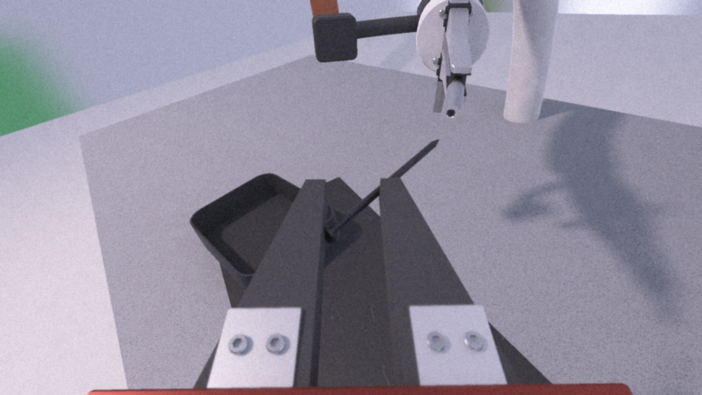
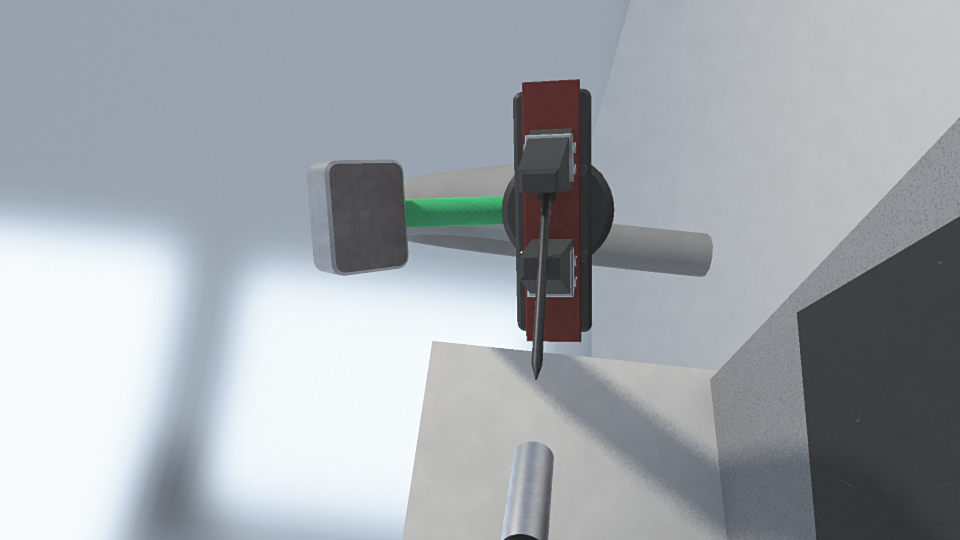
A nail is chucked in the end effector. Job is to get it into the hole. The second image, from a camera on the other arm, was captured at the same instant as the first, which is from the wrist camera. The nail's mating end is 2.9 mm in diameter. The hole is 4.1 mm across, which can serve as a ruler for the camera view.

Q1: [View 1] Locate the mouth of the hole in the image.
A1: (450, 113)

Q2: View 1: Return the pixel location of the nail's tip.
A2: (438, 139)

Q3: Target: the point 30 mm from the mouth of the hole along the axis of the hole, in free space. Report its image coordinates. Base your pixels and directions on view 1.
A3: (443, 150)

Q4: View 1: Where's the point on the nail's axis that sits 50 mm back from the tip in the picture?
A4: (362, 205)

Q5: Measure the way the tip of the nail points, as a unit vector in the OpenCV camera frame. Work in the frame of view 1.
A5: [0.67, -0.55, 0.50]

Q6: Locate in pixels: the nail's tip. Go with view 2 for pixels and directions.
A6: (536, 379)

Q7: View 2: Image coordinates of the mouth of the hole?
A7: (533, 456)

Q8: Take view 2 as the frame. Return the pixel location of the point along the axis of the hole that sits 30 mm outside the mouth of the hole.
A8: (542, 375)

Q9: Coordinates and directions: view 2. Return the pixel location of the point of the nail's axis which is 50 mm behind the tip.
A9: (544, 233)

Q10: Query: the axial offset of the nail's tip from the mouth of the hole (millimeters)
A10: 24.3 mm

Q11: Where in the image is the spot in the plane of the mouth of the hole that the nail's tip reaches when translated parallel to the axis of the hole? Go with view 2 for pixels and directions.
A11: (527, 447)

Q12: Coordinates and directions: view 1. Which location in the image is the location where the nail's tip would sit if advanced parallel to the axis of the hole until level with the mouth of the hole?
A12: (445, 110)

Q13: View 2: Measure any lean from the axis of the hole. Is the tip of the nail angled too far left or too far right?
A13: Too far right

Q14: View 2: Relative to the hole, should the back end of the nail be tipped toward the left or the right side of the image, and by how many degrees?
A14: Toward the right side, 3 degrees

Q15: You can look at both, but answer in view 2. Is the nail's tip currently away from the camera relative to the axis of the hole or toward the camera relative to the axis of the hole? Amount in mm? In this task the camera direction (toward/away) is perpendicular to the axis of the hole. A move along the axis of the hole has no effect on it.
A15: Toward, 2.5 mm

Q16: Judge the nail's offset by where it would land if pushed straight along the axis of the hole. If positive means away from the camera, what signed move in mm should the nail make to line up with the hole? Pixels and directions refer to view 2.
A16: +2.5 mm

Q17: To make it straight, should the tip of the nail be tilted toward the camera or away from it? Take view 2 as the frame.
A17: The tip should be tilted 24° toward the camera.

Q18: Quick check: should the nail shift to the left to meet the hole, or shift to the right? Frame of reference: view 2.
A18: It should shift to the right.

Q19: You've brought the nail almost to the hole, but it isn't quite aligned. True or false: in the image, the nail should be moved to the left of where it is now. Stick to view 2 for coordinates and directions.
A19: False

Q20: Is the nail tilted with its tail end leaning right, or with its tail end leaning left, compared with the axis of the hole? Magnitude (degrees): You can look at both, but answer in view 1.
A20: Left, 24°
